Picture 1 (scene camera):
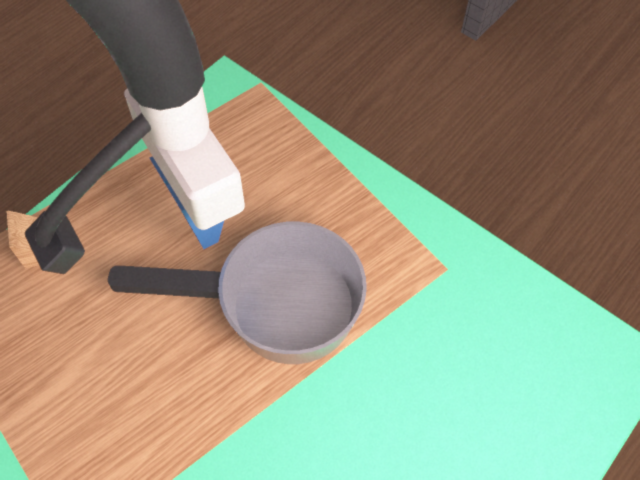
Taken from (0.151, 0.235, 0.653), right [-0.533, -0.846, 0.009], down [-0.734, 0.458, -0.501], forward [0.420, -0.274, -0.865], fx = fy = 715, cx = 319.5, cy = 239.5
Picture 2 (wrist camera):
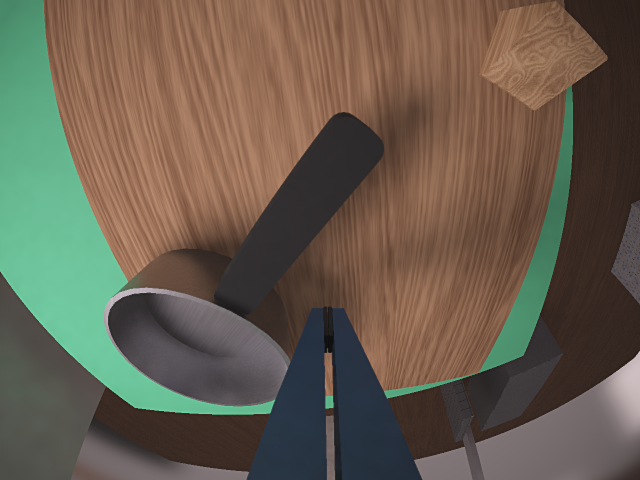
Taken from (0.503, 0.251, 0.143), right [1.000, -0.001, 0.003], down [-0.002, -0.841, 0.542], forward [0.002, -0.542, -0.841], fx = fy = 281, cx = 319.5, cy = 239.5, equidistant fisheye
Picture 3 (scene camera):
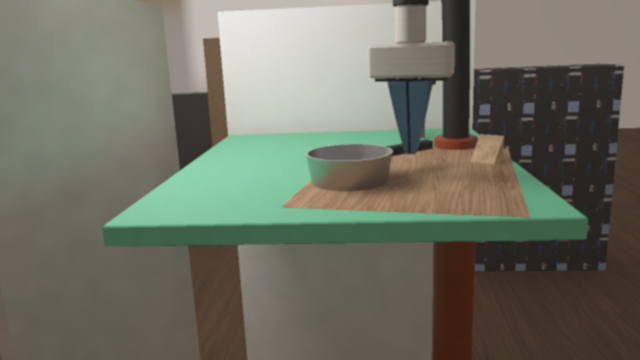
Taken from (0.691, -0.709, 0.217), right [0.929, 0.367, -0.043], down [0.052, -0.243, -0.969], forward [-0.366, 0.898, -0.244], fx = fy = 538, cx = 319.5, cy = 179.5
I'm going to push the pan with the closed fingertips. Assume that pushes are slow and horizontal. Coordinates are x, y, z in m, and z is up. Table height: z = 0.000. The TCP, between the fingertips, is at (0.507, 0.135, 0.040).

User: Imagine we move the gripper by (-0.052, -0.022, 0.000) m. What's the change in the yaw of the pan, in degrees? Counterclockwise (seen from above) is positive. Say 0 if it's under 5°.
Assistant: 0

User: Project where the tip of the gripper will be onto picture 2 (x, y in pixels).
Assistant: (242, 337)
